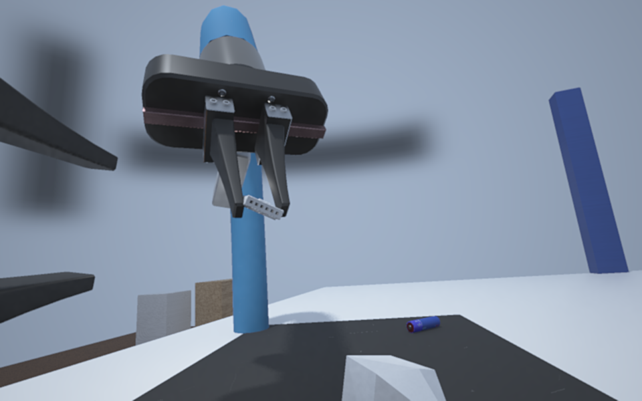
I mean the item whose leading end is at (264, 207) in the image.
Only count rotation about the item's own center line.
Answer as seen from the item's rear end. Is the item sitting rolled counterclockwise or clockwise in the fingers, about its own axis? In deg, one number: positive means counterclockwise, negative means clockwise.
24
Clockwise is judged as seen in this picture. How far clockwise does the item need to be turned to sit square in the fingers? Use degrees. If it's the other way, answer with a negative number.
-24
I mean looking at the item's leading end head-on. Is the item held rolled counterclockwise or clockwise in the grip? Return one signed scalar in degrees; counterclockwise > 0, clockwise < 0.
-24
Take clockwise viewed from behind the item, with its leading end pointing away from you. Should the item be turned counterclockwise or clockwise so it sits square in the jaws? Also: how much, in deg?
clockwise, 24°
